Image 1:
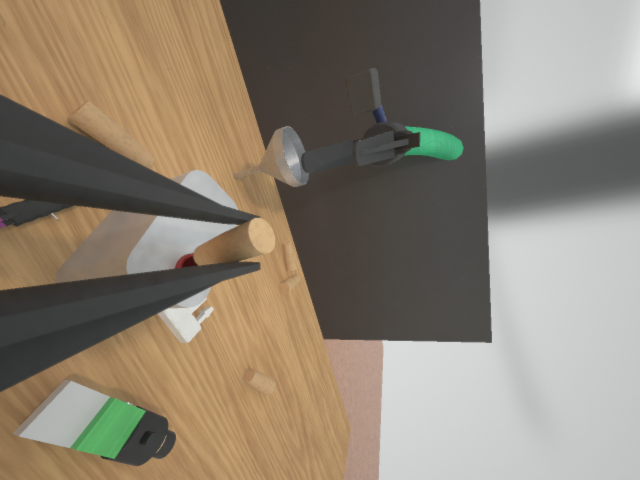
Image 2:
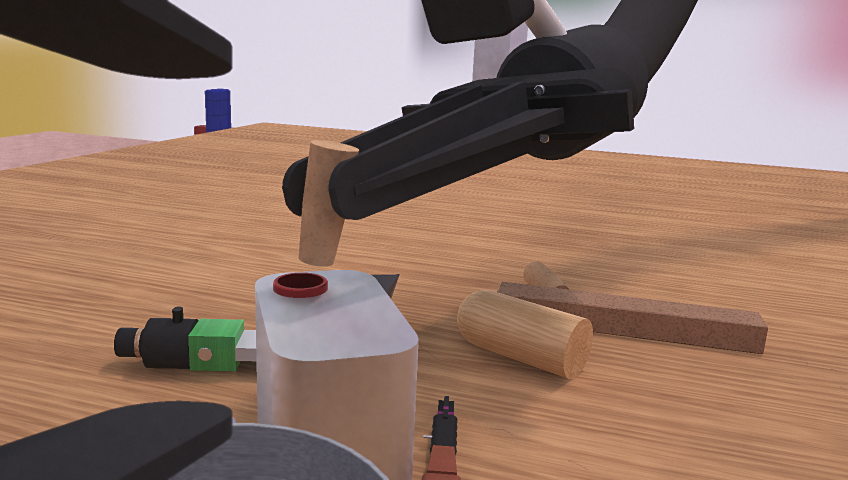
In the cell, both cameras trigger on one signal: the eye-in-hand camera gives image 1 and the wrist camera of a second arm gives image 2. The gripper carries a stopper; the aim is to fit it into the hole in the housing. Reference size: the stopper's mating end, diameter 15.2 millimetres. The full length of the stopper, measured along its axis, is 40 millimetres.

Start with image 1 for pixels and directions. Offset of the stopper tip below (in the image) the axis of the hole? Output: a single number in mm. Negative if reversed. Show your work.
Tip at (204, 256), hole at (195, 270)
Gap along the axis ≈ 8.8 mm
Pushed straight in, it lands at (192, 258)
Its miss has a component of 12.6 px up in the image
Scale that way ≈ 1.88 px/mm
Offset = 12.6 / 1.88 = 6.7 mm
Answer: -6.7
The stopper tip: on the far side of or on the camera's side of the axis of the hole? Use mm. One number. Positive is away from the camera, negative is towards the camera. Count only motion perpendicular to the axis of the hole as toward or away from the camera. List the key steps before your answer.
Image 1: tip at (204, 256), hole at (195, 270)
Image 2: tip at (316, 260), hole at (300, 280)
Let g be the gap along the axis, d the offset away from image 1's camera, and s the offset downward in image 1
s ≈ -6.7 mm
In image 1 it looks 4.7 mm out along the axis: 0.62 g + 0.78 d + 0.03 s = 4.7
In image 2 it looks 6.9 mm out along the axis: 0.94 g - 0.23 d + 0.23 s = 6.9
Solving: g = 8.8 mm, d = -0.7 mm
Answer: -0.7
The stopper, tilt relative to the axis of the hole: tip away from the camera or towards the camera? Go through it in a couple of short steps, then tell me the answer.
Tip at (204, 256)
30 mm back along its center line: (246, 241)
If it were straight, that would be at (252, 248)
The difference has a component of 4.0 px towards the camera
At about 1.44 px/mm, that's 4.0 / 1.44 = 2.8 mm
Its tail end leans asin(2.8 / 30) = 5° that way, so its tip points away from the camera
Answer: Away
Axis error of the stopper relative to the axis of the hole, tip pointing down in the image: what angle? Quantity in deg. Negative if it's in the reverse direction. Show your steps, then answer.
Tip at (204, 256)
30 mm back along its center line: (246, 241)
If it were straight, that would be at (252, 248)
The difference has a component of 7.6 px up in the image
At about 2.17 px/mm, that's 7.6 / 2.17 = 3.5 mm
Its tail end leans asin(3.5 / 30) = 7° that way, so its tip points down in the image
Answer: 7
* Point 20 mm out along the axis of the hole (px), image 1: (224, 266)
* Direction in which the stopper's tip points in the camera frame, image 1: [-0.86, 0.25, 0.44]
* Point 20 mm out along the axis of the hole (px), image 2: (300, 225)
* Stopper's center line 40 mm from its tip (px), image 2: (335, 146)
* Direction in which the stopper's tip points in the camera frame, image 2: [-0.19, 0.95, 0.26]
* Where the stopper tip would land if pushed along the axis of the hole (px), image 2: (316, 284)
